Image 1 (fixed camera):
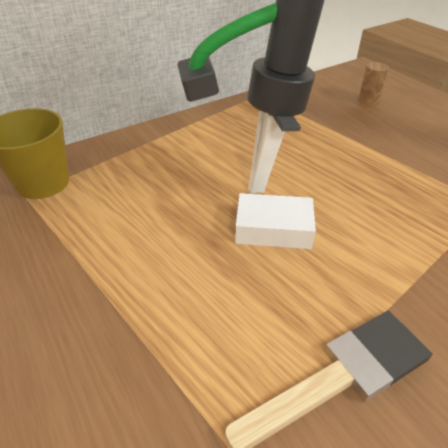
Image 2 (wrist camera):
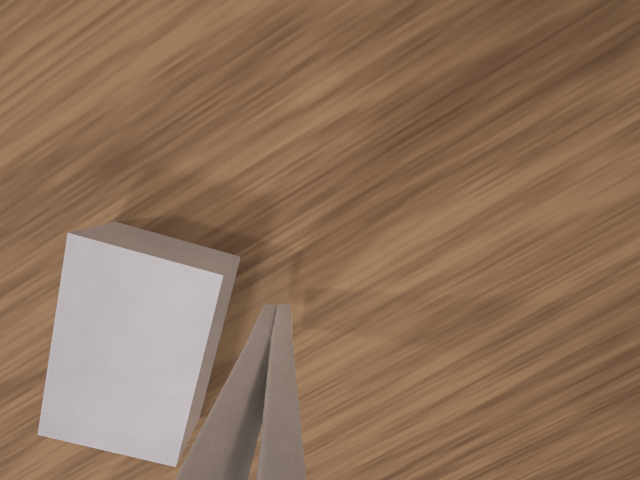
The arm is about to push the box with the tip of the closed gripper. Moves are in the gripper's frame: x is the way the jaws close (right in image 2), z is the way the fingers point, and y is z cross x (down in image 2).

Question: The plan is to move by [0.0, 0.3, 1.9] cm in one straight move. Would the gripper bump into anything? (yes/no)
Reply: yes

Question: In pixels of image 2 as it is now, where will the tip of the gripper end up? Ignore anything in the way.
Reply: [283, 305]

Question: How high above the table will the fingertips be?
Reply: -0.5 cm
